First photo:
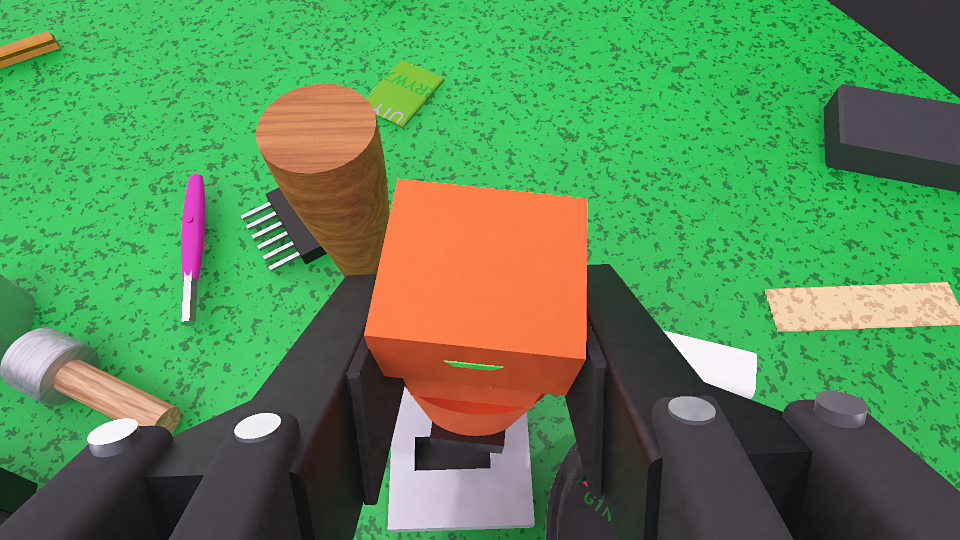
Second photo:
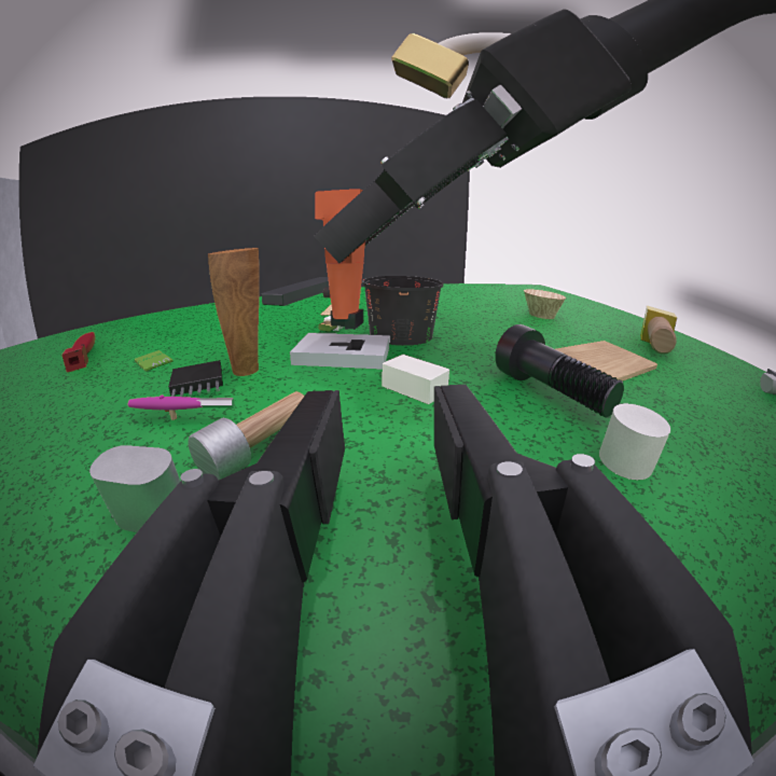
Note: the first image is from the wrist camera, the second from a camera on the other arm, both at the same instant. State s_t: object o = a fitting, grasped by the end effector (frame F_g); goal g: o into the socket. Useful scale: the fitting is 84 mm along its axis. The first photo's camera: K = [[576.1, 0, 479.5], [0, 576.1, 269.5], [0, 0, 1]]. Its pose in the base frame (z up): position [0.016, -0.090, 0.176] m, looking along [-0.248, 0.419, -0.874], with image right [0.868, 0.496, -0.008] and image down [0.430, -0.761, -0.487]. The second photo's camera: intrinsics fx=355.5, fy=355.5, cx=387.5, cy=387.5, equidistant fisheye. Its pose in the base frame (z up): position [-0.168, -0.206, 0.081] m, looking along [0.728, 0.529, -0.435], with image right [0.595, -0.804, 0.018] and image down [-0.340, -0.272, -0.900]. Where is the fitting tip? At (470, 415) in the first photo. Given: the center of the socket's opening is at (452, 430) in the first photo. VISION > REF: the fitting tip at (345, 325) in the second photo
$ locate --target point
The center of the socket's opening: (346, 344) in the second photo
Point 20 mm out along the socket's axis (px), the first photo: (448, 412)
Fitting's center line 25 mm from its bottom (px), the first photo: (472, 387)
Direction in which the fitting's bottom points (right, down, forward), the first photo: [-0.04, 0.49, 0.87]
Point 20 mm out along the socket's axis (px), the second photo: (345, 313)
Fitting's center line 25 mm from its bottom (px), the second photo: (345, 286)
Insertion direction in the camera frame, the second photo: [-0.02, 0.90, 0.43]
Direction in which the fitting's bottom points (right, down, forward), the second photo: [-0.02, 0.92, 0.39]
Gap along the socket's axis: 10.8 mm
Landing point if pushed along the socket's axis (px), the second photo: (346, 341)
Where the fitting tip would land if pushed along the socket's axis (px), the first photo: (470, 425)
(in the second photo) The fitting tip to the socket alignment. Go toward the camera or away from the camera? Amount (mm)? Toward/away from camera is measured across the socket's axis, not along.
Toward, 5.6 mm
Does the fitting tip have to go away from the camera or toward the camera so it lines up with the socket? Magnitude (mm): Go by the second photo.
Toward, 5.6 mm
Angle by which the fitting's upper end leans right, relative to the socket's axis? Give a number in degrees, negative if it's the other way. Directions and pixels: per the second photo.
0
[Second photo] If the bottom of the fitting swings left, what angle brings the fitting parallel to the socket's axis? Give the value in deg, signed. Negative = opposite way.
0
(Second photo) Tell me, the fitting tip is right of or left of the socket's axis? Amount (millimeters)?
Left, 0.2 mm
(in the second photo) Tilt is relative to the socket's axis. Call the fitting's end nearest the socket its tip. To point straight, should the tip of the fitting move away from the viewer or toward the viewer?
away
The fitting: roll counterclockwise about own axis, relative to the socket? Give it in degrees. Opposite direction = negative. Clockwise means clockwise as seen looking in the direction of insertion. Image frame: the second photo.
-7
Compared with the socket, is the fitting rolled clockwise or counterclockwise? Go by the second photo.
Clockwise
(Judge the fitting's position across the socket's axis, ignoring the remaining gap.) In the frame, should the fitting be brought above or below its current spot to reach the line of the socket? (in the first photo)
Below
